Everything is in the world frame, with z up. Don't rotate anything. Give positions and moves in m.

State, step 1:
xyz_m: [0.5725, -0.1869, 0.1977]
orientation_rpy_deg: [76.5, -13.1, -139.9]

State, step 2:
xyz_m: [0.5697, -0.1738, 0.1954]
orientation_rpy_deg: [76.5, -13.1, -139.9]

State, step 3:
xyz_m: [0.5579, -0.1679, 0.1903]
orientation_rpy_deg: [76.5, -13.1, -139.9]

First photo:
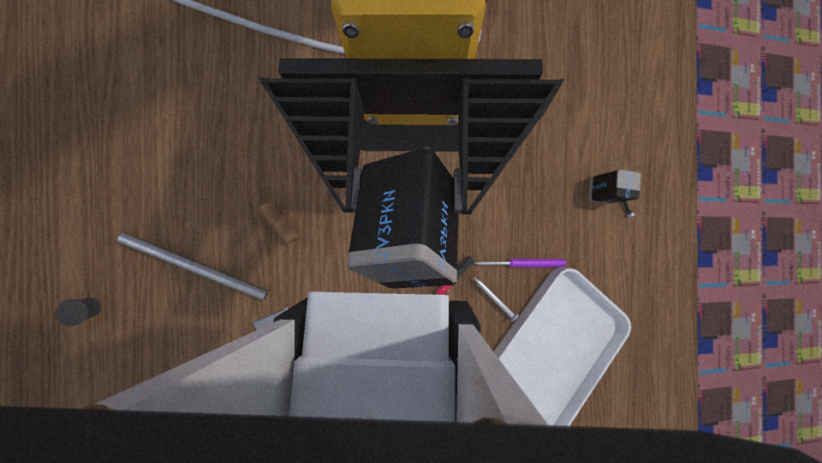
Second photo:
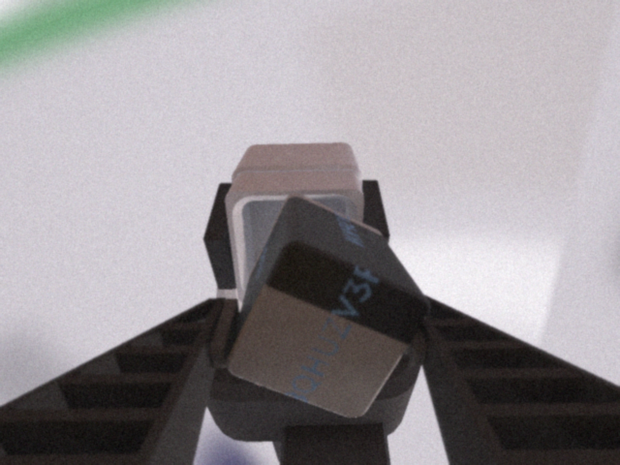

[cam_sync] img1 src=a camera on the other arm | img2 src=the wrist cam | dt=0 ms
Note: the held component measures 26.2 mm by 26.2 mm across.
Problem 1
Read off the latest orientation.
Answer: [76.5, -13.1, -139.9]
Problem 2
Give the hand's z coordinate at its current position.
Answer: 0.1903
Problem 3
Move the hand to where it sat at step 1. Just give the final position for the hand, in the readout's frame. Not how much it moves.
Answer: [0.5725, -0.1869, 0.1977]
